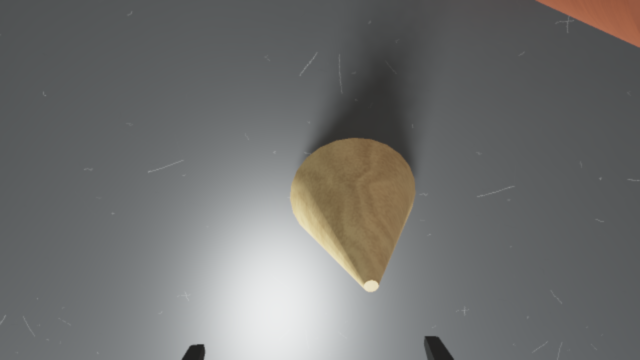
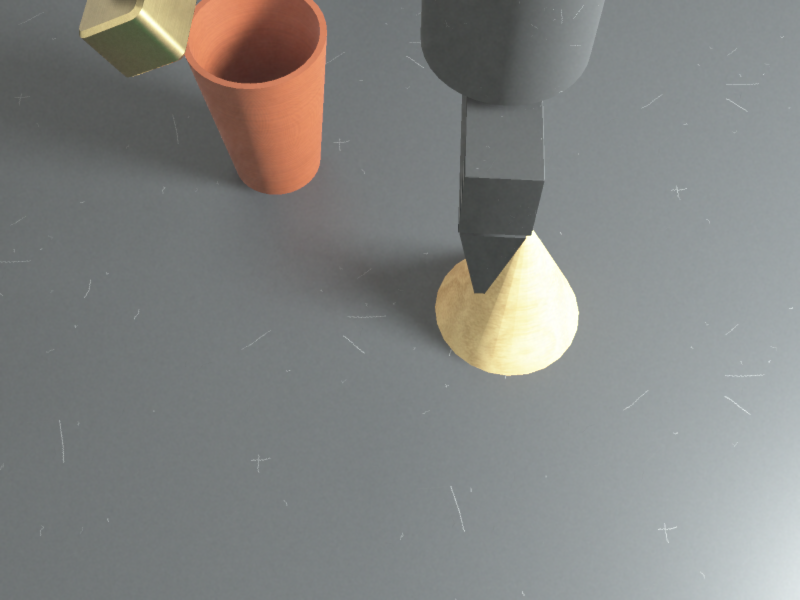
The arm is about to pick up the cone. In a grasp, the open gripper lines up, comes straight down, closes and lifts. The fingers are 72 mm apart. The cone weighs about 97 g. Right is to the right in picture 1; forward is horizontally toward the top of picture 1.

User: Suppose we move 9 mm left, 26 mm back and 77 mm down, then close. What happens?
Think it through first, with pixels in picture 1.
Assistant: Open fingertips: (224, 261) and (363, 256)
Their height above the table: 62 mm
Way in: a finger hits the cone at (369, 282).
Answer: A finger hits the cone on the way in.
